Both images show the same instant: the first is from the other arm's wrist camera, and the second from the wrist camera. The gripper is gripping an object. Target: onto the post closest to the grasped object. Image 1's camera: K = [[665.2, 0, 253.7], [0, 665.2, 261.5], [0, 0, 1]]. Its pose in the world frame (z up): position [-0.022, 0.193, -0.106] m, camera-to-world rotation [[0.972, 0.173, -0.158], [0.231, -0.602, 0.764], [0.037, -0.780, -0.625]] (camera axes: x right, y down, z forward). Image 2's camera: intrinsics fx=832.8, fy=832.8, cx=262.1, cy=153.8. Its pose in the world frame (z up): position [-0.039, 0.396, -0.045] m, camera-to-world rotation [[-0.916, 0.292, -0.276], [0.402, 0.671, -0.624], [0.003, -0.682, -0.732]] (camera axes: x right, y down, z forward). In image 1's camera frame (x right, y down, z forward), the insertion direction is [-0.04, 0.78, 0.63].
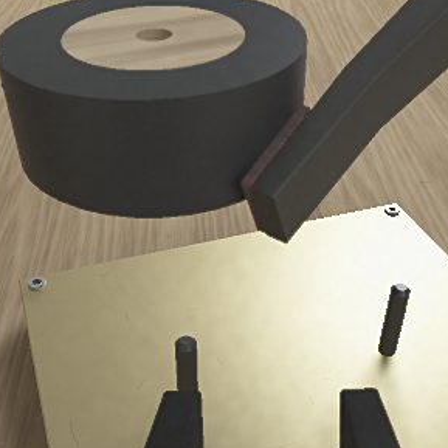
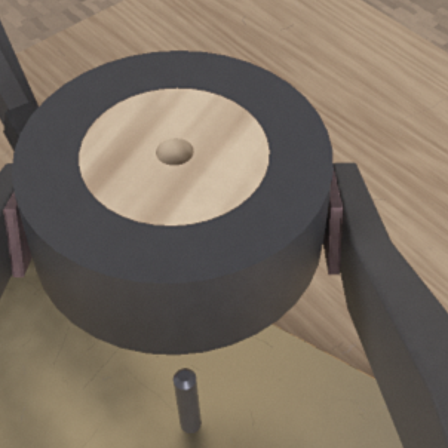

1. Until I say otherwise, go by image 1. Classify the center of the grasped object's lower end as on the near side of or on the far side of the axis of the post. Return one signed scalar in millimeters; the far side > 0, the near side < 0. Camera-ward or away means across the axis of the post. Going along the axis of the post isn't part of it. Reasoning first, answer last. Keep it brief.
Image 1: lower end at (163, 142), post at (185, 340)
Image 2: lower end at (179, 230), post at (184, 376)
Let g be the gap along the axis, d the offset away from image 1's camera, and s the offset to the right in image 1
s ≈ -2.8 mm
In image 1 it looks 38.5 mm out along the axis: 0.7 g + 0.71 d + 0.01 s = 38.5
In image 2 it looks 26.4 mm out along the axis: 0.48 g - 0.73 d - 0.48 s = 26.4
Solving: g = 53.9 mm, d = 1.1 mm
Answer: 1.1

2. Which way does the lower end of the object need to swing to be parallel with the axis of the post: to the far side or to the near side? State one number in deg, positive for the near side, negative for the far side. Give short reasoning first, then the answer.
If it were straight, the object would be seen about 61° from end-on
It's seen about 62° from end-on
Its upper end leans 62 - 61 = 1° to the far side, so its lower end points to the near side
Answer: -1

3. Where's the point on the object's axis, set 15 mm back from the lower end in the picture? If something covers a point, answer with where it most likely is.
(157, 68)

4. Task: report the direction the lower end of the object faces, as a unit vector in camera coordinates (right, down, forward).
[-0.01, 0.79, 0.62]

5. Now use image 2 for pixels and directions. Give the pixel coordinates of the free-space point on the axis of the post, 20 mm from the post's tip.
(178, 331)

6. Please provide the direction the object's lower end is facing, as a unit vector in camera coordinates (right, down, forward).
[-0.03, 0.69, 0.72]

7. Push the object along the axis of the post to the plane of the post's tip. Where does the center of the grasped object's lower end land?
(195, 371)

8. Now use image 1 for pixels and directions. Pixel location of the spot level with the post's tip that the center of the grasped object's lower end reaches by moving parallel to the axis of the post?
(174, 338)
